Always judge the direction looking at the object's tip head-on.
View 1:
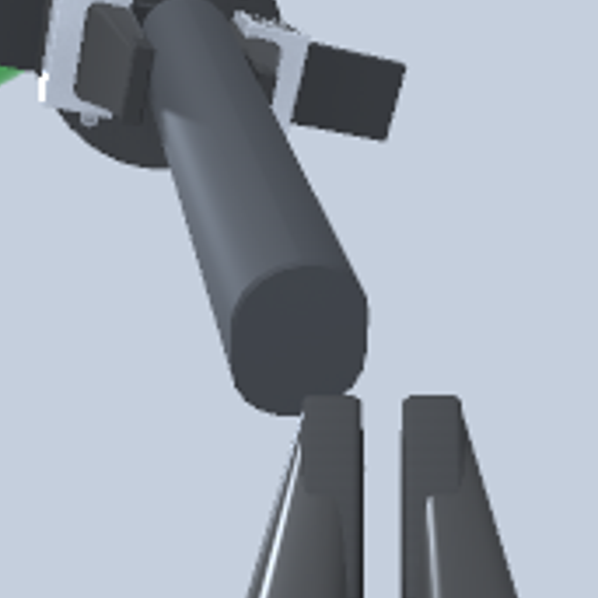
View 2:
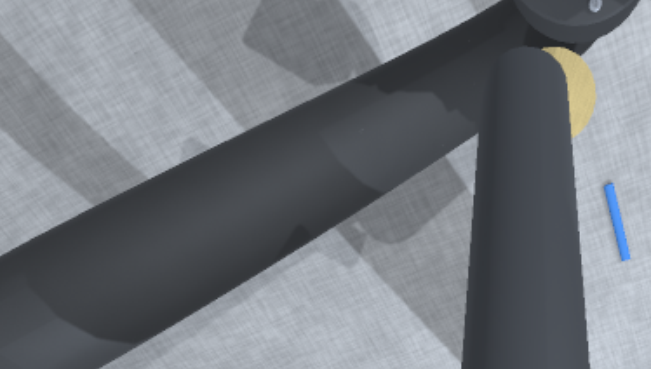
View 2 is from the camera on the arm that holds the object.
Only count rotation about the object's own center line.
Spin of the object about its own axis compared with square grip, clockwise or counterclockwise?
Counterclockwise
